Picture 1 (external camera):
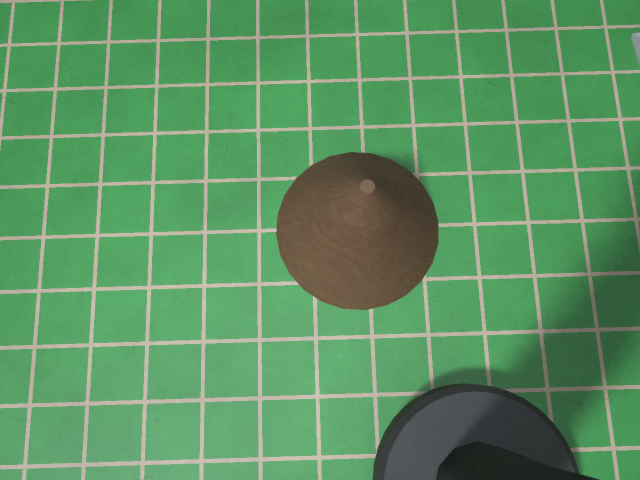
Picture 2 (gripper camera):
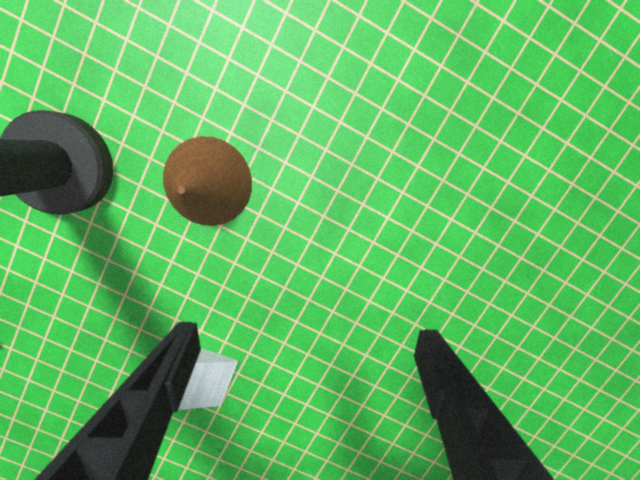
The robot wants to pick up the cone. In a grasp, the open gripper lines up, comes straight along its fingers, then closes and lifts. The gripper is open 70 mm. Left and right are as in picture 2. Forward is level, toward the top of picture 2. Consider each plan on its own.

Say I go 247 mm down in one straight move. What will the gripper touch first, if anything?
The table

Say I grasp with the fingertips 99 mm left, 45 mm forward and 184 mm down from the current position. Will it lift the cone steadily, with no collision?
No
